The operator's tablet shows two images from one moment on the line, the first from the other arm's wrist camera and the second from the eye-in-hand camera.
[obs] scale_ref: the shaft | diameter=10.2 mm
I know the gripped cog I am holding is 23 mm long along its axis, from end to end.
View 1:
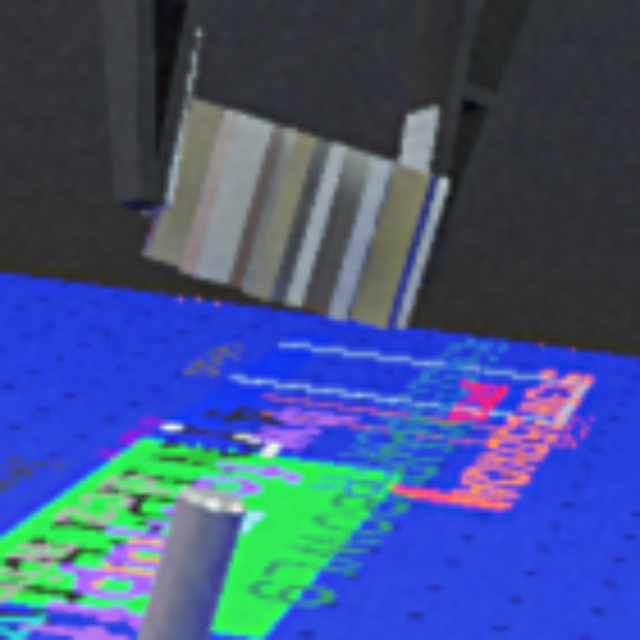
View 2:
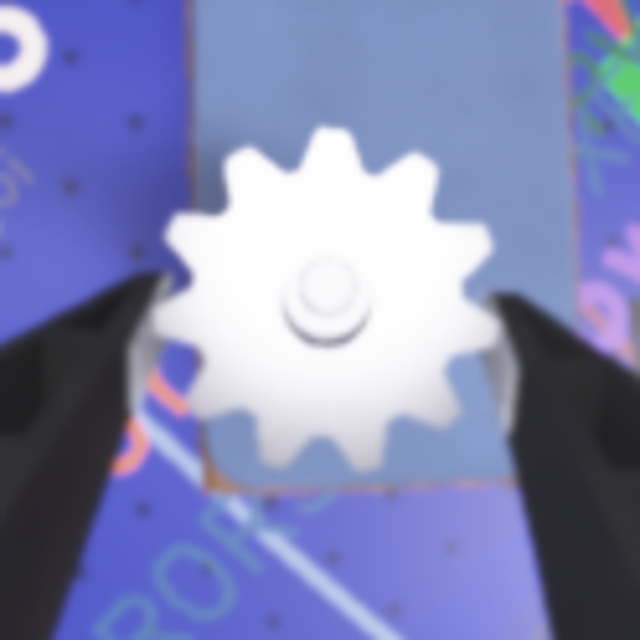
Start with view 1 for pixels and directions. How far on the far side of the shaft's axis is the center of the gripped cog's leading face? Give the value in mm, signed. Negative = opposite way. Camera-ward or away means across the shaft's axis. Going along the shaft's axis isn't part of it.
0
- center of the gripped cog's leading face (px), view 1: (275, 290)
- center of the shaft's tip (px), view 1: (215, 495)
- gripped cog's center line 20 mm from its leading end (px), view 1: (313, 157)
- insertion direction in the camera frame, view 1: [-0.30, 0.95, 0.11]
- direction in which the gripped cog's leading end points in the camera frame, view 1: [-0.30, 0.95, 0.11]
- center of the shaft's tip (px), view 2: (328, 286)
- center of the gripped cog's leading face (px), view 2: (327, 295)
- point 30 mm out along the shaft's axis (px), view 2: (327, 294)
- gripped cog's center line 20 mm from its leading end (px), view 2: (326, 303)
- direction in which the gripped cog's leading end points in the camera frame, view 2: [0.02, 0.08, 1.00]
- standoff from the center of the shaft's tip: 31 mm
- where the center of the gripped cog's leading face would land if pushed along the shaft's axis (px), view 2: (327, 286)
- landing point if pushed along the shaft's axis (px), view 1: (215, 495)
